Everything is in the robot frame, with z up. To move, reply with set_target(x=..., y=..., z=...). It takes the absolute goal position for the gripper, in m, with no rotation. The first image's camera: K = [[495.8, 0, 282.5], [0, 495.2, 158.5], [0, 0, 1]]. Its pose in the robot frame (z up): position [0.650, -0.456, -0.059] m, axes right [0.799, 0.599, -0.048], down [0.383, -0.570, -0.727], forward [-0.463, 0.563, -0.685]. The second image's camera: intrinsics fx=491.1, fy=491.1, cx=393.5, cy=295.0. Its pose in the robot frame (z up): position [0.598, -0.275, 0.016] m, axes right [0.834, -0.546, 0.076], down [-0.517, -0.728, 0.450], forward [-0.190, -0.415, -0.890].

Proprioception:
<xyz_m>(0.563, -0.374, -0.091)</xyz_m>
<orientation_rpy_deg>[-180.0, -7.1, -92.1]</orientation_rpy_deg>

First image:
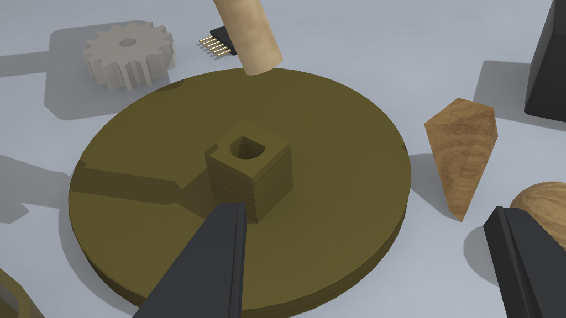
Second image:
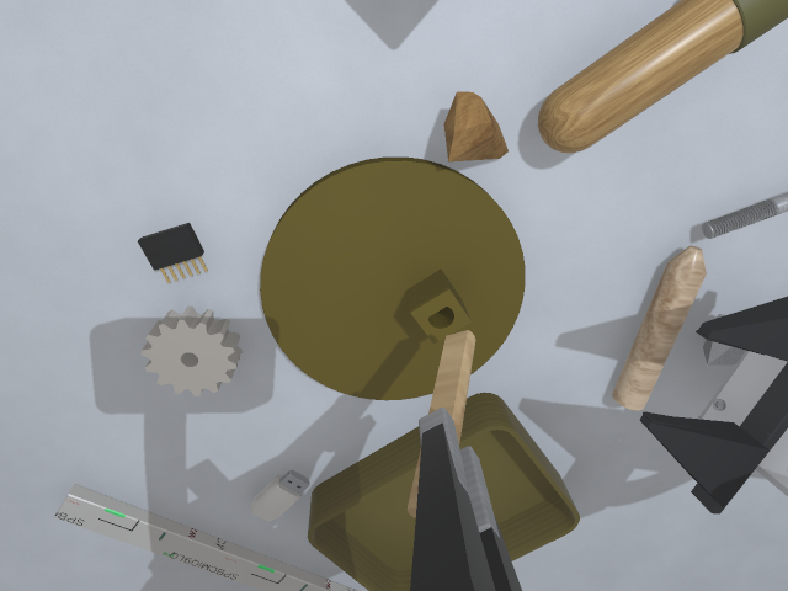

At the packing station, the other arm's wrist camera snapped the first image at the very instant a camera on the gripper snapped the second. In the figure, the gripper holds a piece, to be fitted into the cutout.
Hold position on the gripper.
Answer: set_target(x=0.563, y=-0.374, z=-0.091)
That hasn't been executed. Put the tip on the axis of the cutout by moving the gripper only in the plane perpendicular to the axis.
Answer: set_target(x=0.558, y=-0.379, z=-0.091)
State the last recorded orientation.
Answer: [-180.0, -7.1, -92.1]
